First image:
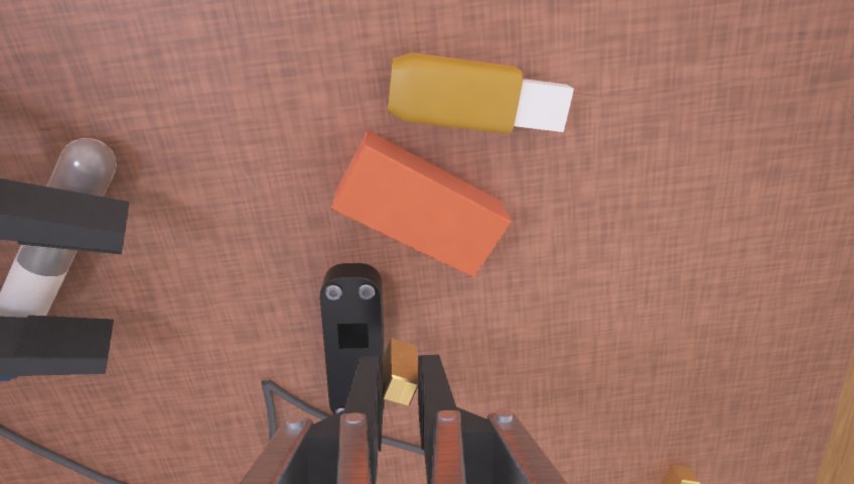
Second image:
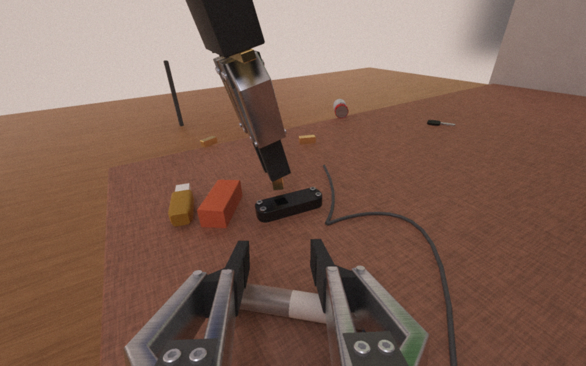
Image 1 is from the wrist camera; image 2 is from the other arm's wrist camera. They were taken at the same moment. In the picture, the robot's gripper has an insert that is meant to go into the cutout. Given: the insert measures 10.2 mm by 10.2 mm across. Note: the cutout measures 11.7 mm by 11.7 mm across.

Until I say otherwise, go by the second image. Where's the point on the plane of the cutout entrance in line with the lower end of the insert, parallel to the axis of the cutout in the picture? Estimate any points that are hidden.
[278, 191]
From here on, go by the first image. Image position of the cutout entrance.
[353, 336]
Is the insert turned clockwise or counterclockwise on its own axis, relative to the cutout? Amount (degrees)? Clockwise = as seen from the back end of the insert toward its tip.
Clockwise, 21.3°
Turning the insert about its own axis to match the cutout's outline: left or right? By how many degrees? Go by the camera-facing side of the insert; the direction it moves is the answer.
Left, 21.3°
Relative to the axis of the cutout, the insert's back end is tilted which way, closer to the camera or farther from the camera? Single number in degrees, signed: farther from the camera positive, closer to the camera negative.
-4.5
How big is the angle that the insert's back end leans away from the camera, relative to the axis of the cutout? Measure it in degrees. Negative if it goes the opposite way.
-4.5
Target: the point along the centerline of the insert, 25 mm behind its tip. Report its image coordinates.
[400, 391]
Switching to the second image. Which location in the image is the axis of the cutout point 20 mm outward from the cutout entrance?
[280, 183]
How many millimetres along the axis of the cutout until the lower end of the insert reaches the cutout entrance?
5.0 mm
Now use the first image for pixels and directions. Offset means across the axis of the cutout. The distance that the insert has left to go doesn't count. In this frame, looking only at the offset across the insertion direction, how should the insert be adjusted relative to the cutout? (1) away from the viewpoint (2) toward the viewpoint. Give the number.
2
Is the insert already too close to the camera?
No
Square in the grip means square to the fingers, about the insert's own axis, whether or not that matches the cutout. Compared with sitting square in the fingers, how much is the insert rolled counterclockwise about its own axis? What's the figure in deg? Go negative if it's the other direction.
-21.2
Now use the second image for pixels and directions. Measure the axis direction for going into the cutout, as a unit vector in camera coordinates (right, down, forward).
[0.03, 0.86, 0.51]
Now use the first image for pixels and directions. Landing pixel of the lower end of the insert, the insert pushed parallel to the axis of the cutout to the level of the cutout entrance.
[398, 343]
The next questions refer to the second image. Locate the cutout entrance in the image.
[281, 201]
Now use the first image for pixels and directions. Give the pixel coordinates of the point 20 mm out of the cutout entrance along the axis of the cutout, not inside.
[349, 368]
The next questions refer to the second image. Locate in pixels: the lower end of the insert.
[278, 187]
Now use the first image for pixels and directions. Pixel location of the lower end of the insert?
[398, 351]
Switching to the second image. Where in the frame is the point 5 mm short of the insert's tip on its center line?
[278, 183]
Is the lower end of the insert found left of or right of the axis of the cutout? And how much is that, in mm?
Left, 1.6 mm
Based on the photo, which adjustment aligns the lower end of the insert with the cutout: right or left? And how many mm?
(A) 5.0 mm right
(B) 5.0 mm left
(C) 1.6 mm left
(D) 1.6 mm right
D
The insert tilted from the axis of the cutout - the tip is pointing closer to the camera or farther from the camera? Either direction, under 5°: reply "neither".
neither
